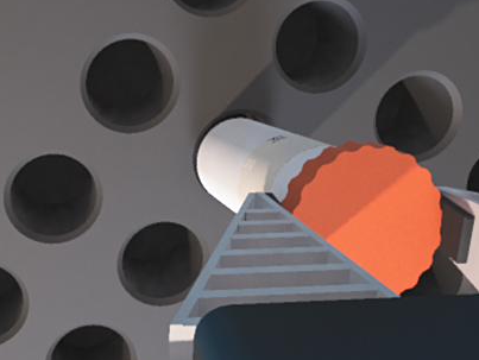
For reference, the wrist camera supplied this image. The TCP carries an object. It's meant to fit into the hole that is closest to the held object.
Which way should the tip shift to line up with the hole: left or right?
Right

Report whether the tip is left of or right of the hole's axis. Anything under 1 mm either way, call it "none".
Left

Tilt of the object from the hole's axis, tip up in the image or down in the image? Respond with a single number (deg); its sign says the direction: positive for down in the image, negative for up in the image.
5

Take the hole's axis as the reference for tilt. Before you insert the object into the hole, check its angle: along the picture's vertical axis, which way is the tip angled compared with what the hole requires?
Down

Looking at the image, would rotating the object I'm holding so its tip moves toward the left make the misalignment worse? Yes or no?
Yes

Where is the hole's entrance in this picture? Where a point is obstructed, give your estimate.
(240, 156)

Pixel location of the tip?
(237, 160)

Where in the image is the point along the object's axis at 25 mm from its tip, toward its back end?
(269, 176)

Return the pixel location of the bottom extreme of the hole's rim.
(238, 196)

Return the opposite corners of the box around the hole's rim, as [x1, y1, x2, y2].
[198, 114, 281, 196]

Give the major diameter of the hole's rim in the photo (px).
86

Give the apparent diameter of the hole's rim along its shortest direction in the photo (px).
79

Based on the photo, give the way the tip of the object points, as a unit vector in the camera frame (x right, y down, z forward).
[-0.17, -0.11, 0.98]

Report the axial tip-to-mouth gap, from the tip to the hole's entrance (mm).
4

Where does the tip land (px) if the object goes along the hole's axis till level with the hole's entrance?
(233, 156)
